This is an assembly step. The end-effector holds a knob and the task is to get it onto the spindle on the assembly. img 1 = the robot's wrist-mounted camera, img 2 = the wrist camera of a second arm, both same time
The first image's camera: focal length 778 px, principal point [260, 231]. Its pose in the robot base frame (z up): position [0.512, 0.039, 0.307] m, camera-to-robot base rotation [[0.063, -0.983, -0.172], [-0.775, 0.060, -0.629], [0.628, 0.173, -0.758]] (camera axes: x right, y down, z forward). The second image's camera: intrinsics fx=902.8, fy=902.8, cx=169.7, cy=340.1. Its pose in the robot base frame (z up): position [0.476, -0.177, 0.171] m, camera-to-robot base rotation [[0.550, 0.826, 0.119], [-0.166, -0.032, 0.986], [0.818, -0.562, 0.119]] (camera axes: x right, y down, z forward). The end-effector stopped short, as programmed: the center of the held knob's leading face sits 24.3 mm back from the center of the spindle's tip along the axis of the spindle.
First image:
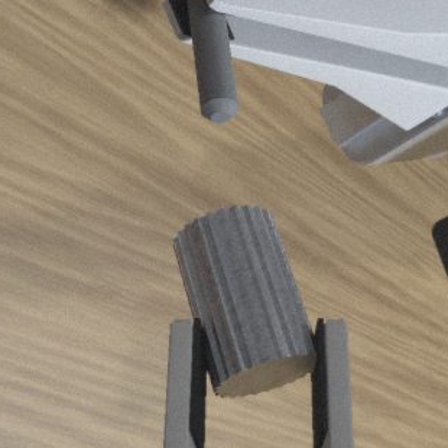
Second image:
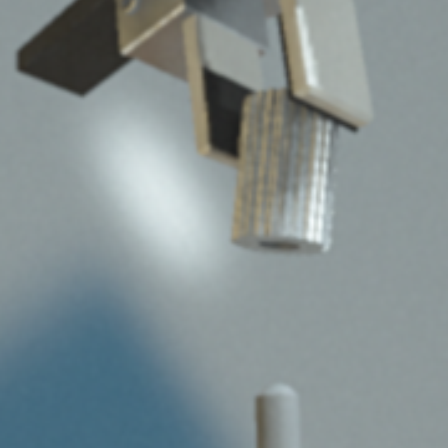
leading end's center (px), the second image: [279, 245]
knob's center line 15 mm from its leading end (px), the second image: [287, 156]
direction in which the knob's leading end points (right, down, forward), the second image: [-0.10, 0.99, -0.08]
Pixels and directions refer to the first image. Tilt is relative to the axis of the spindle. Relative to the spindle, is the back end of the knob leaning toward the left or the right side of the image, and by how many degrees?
Toward the right side, 9 degrees
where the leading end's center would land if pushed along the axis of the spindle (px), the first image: [207, 104]
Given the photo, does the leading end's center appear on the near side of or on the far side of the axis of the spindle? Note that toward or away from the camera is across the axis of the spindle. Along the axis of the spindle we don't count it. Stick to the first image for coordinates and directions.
near side
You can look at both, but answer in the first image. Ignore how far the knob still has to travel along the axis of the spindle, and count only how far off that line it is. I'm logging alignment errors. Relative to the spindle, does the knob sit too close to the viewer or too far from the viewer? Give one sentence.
It sits too close to the viewer.
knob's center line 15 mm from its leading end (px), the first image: [250, 320]
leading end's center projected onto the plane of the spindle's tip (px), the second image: [283, 390]
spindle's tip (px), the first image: [220, 117]
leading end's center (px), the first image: [223, 232]
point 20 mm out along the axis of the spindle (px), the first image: [234, 218]
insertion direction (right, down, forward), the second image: [0.00, 0.98, -0.20]
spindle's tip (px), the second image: [276, 386]
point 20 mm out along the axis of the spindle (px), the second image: [273, 262]
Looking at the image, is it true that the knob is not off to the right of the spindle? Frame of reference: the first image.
Yes
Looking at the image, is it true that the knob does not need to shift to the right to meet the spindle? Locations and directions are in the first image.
No
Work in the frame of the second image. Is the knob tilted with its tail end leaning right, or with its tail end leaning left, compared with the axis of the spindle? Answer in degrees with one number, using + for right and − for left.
7
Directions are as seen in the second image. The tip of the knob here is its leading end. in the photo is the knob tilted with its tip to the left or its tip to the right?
left
